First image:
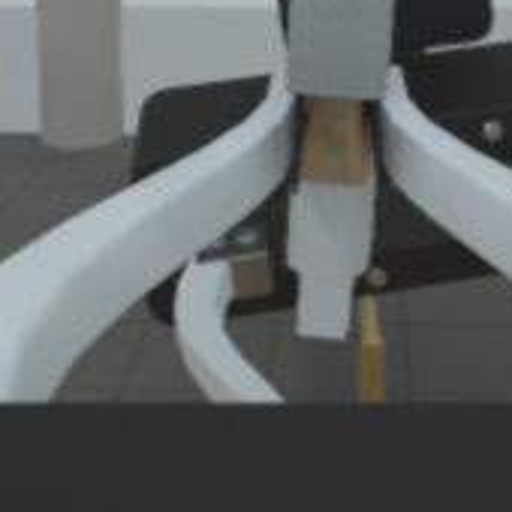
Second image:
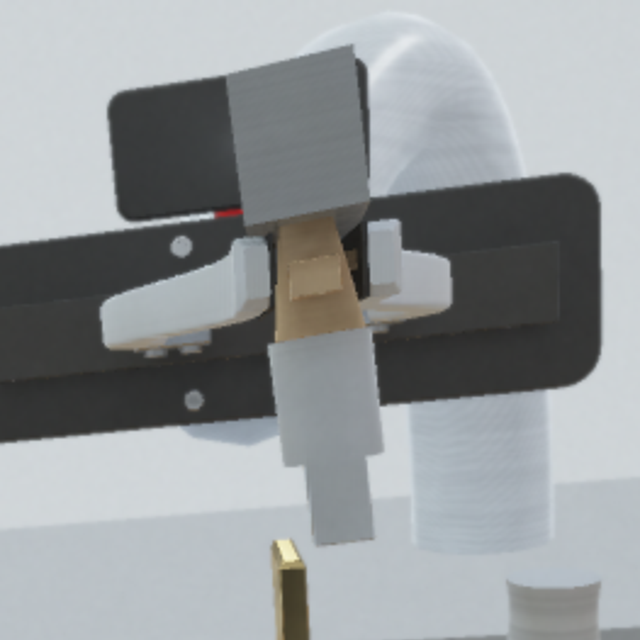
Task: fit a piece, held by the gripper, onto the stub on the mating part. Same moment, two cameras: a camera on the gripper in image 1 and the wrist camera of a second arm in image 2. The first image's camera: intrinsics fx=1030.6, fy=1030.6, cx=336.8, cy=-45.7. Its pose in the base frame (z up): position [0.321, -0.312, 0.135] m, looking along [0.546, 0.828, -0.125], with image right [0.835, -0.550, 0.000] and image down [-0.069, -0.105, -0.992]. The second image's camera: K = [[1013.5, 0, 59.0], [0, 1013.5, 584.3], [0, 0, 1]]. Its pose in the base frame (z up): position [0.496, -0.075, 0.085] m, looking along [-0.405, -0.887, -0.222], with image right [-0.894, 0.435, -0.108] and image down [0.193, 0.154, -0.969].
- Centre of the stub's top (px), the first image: x=371, y=315
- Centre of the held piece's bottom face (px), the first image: x=326, y=305
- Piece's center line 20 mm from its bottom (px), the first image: x=334, y=189
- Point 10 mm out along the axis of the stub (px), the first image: x=371, y=256
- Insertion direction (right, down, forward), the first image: [0.00, 0.99, 0.13]
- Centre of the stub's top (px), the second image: x=287, y=549
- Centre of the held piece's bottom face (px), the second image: x=340, y=533
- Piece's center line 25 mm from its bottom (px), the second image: x=318, y=343
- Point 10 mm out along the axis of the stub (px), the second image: x=282, y=476
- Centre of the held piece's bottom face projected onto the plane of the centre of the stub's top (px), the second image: x=341, y=545
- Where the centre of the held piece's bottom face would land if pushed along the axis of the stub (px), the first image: x=326, y=315
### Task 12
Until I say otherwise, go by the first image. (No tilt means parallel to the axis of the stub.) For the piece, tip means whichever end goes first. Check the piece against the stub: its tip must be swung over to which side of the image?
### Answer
Right
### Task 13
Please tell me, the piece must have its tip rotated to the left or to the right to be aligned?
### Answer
To the right.
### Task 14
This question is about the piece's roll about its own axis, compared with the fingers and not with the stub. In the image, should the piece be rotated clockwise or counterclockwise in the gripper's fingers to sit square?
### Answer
counterclockwise
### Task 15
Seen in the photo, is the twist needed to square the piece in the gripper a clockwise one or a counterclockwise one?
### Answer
It's a counterclockwise twist.
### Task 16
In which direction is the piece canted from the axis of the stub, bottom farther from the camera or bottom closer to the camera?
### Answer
Farther
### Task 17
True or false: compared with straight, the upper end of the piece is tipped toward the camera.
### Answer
True
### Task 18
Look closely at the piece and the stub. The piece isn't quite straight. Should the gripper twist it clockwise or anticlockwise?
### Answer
anticlockwise
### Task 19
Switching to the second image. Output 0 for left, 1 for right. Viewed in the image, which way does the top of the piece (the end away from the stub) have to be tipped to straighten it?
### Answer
1
